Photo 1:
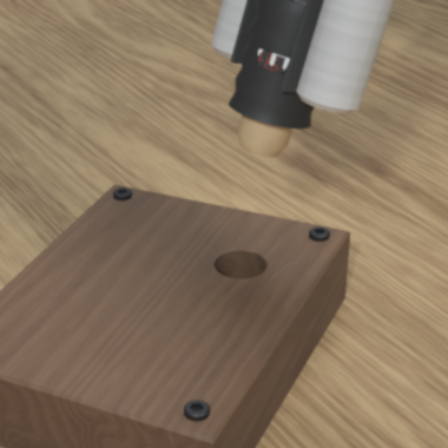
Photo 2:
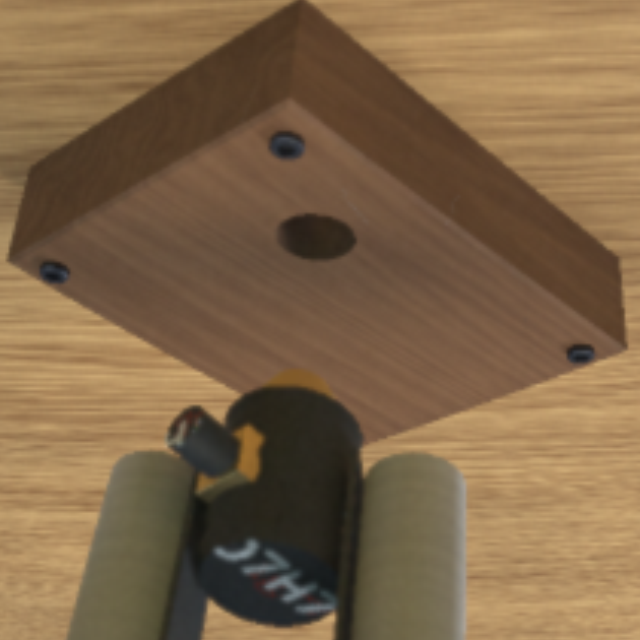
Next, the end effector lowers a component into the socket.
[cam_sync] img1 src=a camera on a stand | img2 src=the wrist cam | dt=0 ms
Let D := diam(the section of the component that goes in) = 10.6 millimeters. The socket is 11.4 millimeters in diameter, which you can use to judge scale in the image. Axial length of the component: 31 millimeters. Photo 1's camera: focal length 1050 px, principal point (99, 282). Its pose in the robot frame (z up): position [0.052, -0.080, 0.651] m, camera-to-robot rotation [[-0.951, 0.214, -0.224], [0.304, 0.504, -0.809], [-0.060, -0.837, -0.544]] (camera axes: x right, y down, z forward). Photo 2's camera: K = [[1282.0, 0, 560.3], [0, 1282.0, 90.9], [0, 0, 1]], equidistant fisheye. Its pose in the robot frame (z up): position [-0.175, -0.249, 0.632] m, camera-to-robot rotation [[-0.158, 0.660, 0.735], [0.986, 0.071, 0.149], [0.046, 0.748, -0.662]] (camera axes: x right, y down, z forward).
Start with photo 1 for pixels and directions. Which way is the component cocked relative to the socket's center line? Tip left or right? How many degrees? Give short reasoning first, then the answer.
Tip at (258, 150)
20 mm back along its center line: (287, 53)
If it were straight, that would be at (261, 55)
The difference has a component of 26.5 px right
At about 5.23 px/mm, that's 26.5 / 5.23 = 5.1 mm
Its tail end leans asin(5.1 / 20) = 15° that way, so its tip points left
So: 15° left
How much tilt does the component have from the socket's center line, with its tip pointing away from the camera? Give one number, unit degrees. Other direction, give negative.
-10
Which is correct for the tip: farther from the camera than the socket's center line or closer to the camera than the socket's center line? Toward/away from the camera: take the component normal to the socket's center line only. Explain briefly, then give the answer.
Photo 1: tip at (258, 150), socket at (240, 264)
Photo 2: tip at (299, 391), socket at (315, 237)
Let g be the gap along the axis, d the offset away from photo 1's camera, and s the offset to the right in photo 1
s ≈ 3.3 mm
In photo 1 it looks 23.2 mm out along the axis: 0.85 g + 0.53 d = 23.2
In photo 2 it looks -0.5 mm across the axis (right is positive): -0.92 d + 0.39 s = -0.5
Solving: g = 26.1 mm, d = 1.9 mm
So: farther
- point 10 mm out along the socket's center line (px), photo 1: (241, 224)
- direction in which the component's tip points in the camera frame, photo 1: [-0.22, 0.88, 0.41]
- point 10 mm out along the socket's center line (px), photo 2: (310, 298)
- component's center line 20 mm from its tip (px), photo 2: (281, 511)
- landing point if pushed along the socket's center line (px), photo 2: (313, 221)
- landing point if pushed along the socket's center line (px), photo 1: (256, 259)
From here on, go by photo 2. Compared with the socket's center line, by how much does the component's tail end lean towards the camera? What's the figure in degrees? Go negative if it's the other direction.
+17
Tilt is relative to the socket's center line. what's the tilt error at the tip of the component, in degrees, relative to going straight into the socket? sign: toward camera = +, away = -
-17°
